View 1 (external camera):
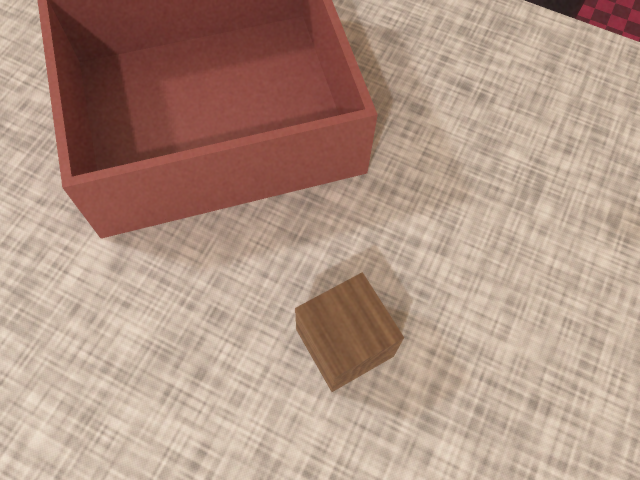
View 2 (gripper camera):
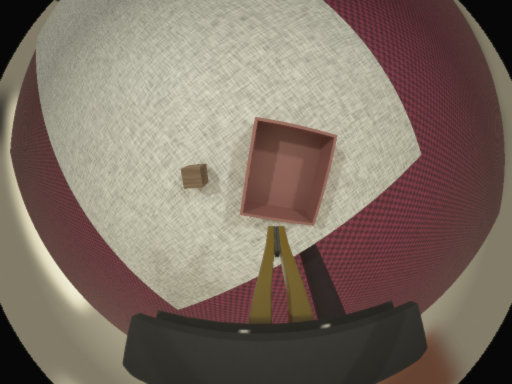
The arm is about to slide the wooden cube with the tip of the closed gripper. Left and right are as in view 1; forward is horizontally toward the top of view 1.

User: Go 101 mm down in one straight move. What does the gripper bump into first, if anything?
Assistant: Nothing
